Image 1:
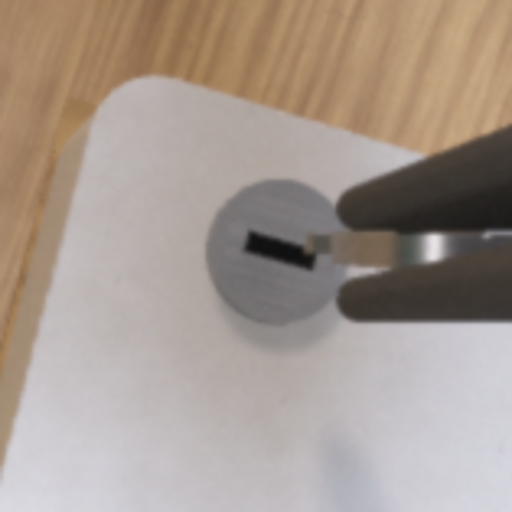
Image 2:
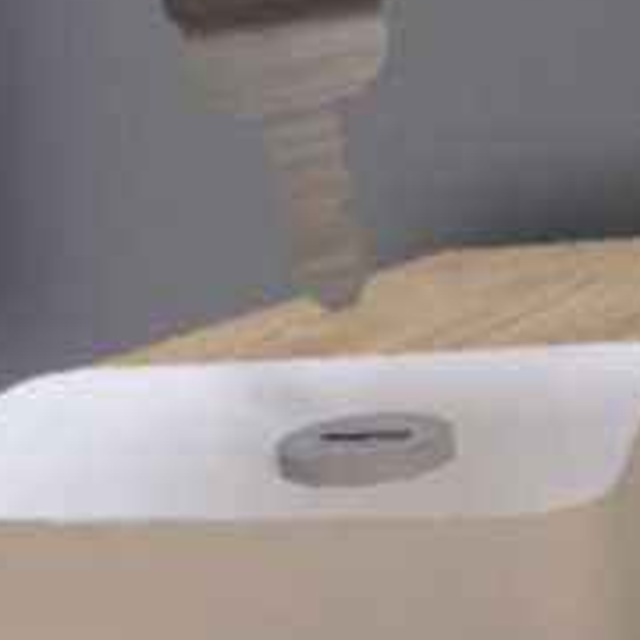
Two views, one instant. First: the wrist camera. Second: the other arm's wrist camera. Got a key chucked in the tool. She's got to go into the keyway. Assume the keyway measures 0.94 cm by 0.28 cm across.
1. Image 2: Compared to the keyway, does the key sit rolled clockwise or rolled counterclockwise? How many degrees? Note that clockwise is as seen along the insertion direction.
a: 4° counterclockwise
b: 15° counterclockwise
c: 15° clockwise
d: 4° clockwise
b

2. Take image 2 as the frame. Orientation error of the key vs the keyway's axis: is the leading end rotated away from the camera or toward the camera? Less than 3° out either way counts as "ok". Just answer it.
toward

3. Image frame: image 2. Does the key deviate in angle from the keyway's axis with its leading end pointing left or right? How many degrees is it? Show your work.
Leading end at (345, 309)
20 mm back along its center line: (302, 110)
If it were straight, that would be at (320, 107)
The difference has a component of 18.0 px left
At about 10.14 px/mm, that's 18.0 / 10.14 = 1.8 mm
Its tail end leans asin(1.8 / 20) = 5° that way, so its leading end points right
So: 5° right
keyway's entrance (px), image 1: (280, 250)
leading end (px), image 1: (320, 242)
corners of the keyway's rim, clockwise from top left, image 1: (248, 229), (318, 250), (313, 271), (242, 251)
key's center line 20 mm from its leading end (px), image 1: (401, 247)
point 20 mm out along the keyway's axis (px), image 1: (335, 233)
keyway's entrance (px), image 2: (364, 436)
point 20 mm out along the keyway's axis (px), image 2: (343, 239)
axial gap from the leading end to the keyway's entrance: 13.0 mm
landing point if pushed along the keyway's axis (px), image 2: (358, 436)
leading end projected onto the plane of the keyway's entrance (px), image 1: (285, 253)
